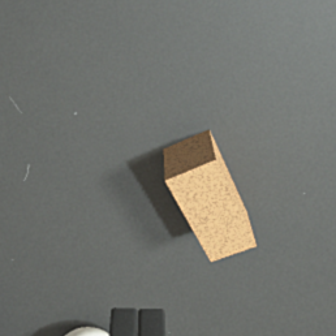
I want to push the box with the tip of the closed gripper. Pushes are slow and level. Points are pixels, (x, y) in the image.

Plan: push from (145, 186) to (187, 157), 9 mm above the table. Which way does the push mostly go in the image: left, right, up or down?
right

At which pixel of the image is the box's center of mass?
(210, 197)

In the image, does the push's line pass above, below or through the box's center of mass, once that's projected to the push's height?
Above it

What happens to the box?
It slides, and turns clockwise by about 30° (seen from above).
